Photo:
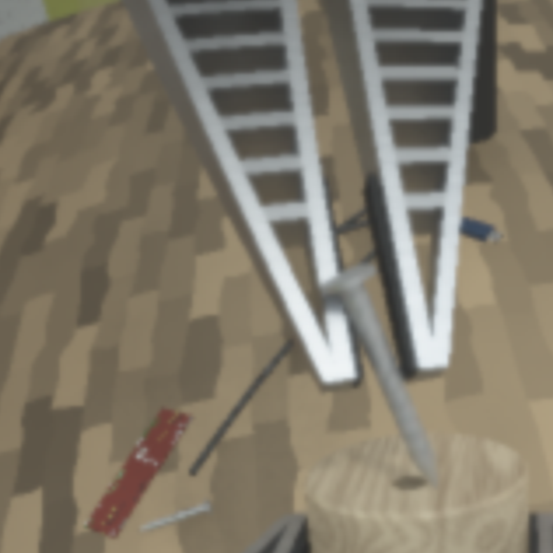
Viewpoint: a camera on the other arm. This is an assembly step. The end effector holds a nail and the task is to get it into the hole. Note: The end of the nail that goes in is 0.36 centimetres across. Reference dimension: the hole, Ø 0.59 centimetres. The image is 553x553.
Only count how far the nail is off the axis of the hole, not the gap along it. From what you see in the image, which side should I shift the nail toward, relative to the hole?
The left
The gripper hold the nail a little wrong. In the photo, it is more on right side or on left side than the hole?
Right side
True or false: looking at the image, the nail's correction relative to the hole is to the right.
False
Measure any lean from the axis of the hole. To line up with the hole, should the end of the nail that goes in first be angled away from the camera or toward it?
toward
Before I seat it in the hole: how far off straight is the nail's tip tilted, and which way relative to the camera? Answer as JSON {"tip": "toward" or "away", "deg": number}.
{"tip": "away", "deg": 6}
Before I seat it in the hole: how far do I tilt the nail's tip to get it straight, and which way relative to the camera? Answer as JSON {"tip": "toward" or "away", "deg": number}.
{"tip": "toward", "deg": 6}
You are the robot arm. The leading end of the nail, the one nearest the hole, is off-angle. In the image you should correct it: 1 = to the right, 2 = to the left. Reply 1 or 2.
2
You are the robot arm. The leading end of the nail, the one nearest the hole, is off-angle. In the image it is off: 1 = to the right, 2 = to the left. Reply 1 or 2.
1
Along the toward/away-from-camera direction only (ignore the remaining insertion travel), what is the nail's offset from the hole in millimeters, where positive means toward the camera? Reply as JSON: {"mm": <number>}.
{"mm": 3}
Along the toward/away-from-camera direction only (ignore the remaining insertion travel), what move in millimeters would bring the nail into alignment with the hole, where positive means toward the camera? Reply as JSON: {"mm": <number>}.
{"mm": -3}
